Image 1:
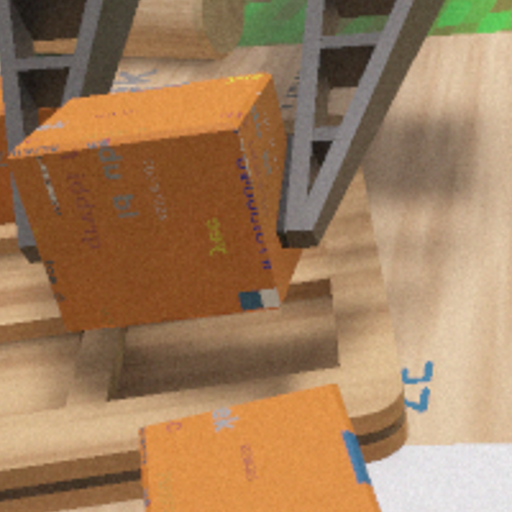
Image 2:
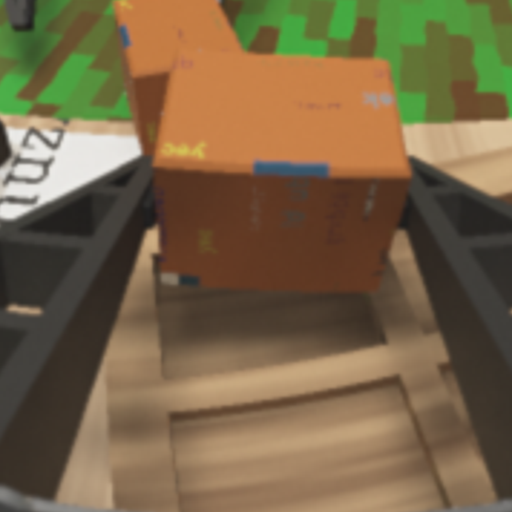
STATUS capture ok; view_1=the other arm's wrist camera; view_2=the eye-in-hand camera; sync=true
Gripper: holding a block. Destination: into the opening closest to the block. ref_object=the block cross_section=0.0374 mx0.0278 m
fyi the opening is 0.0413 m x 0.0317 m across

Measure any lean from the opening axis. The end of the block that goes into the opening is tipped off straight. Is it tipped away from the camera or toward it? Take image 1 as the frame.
toward
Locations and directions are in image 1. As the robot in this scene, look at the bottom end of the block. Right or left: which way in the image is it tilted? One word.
right
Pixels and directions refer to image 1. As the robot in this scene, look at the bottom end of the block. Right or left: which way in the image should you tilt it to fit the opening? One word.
left
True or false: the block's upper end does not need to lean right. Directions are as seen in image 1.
false
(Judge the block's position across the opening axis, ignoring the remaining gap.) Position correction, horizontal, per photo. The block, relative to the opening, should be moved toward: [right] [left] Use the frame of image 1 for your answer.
Right
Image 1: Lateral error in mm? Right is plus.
-3.5 mm
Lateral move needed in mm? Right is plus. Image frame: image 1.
3.5 mm
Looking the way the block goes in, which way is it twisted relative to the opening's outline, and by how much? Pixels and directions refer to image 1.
Clockwise, 11°
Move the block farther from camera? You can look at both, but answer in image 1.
Yes
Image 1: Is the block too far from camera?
No
